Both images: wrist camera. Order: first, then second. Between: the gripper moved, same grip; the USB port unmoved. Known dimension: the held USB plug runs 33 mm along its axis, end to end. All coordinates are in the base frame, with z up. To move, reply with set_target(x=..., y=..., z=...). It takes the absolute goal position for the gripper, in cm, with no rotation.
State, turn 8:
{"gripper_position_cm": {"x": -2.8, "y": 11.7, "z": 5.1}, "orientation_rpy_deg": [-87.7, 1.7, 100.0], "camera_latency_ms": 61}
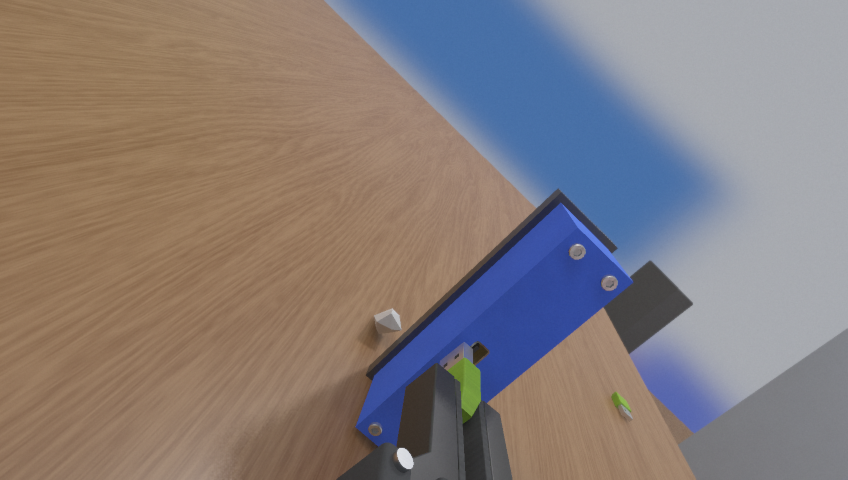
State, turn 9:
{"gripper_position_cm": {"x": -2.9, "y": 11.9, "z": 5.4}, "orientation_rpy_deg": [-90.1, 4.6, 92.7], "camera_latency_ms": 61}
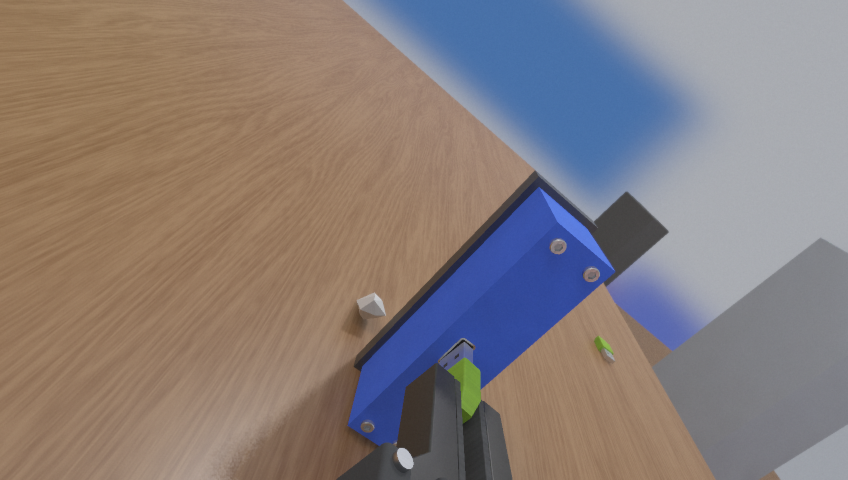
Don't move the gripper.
set_target(x=-2.9, y=11.9, z=5.4)
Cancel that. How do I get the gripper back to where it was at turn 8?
set_target(x=-2.8, y=11.7, z=5.1)
